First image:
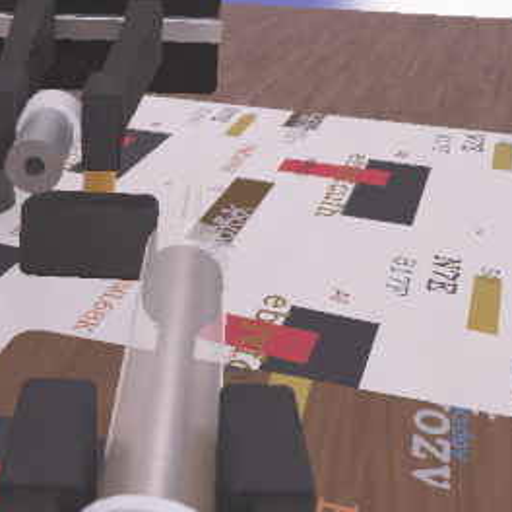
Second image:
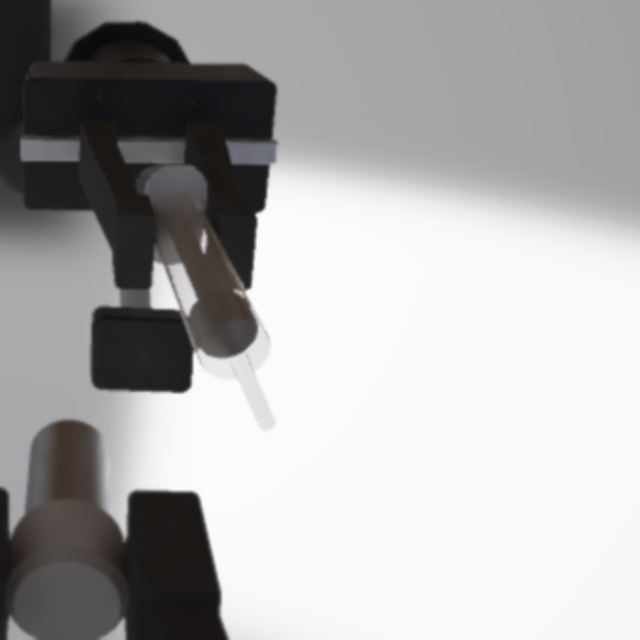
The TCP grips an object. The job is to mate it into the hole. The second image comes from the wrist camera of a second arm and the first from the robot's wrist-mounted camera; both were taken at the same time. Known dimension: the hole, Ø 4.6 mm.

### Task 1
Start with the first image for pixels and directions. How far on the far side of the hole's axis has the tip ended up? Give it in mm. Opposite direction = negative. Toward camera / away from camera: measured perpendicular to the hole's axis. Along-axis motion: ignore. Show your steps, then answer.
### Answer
Tip at [194, 188], hole at [34, 166]
Gap along the axis ≈ 10.4 mm
Pushed straight in, it lands at [193, 167]
Its miss has a component of 26.7 px towards the camera
Scale that way ≈ 4.24 px/mm
Offset = 26.7 / 4.24 = 6.3 mm
Final answer: -6.3
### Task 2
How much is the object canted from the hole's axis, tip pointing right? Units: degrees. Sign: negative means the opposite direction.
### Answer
4
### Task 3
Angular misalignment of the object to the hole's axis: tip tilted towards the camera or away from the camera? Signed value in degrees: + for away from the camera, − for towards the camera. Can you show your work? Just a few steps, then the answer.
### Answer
Tip at [194, 188]
50 mm back along its center line: [171, 376]
If it were straight, that would be at [203, 341]
The difference has a component of 42.9 px away from the camera
At about 5.97 px/mm, that's 42.9 / 5.97 = 7.2 mm
Its rear end leans asin(7.2 / 50) = 8° that way, so its tip points towards the camera
Final answer: -8
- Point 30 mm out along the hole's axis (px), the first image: [5, 235]
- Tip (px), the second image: [267, 424]
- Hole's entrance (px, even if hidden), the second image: [69, 453]
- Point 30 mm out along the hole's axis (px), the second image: [70, 359]
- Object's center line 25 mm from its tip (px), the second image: [229, 339]
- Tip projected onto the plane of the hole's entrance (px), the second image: [283, 462]
